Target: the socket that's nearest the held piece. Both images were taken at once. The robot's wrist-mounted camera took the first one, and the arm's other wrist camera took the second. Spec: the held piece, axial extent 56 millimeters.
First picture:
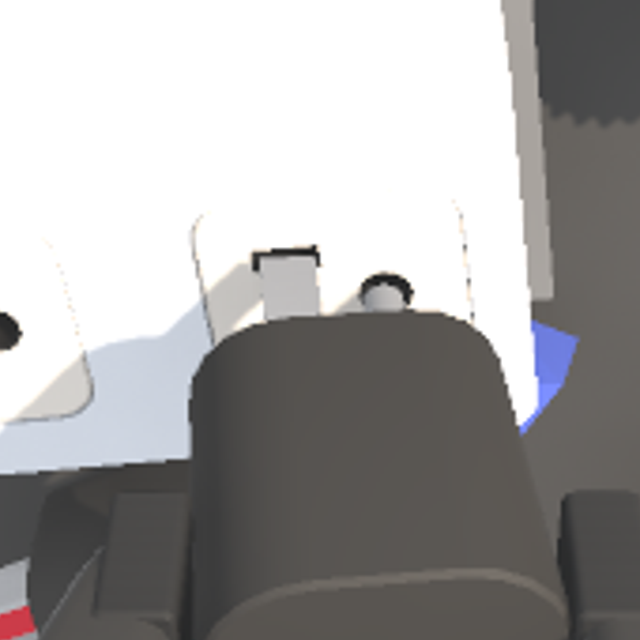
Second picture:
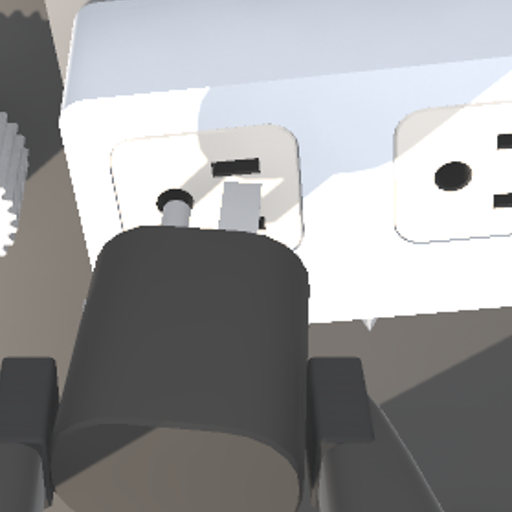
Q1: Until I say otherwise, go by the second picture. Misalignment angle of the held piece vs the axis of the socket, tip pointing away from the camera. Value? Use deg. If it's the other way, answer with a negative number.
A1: 0
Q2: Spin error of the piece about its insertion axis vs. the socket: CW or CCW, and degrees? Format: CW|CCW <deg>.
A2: CW 7
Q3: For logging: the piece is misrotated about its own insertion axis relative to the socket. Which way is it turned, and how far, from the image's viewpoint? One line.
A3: clockwise 7 degrees
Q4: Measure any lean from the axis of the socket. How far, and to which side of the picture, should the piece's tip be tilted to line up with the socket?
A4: 7° to the left
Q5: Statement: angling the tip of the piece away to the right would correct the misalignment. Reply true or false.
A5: false
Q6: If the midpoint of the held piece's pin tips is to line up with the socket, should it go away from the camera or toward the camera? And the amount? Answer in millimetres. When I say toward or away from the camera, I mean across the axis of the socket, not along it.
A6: 1 mm toward
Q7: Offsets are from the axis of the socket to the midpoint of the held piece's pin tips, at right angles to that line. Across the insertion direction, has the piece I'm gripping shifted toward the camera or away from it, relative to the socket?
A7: It has shifted away from the camera.
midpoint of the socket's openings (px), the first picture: (336, 298)
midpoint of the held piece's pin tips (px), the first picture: (332, 302)
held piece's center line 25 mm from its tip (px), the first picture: (353, 444)
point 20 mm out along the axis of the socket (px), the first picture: (332, 410)
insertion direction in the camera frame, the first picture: [0.00, -0.57, 0.82]
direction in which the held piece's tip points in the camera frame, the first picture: [-0.11, -0.56, 0.82]
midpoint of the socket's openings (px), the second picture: (209, 199)
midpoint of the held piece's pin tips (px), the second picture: (211, 211)
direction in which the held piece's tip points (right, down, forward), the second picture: [0.11, -0.62, 0.78]
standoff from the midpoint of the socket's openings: 2 mm
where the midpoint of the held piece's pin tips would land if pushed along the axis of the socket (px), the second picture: (211, 204)
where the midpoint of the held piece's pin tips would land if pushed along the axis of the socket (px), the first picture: (333, 292)
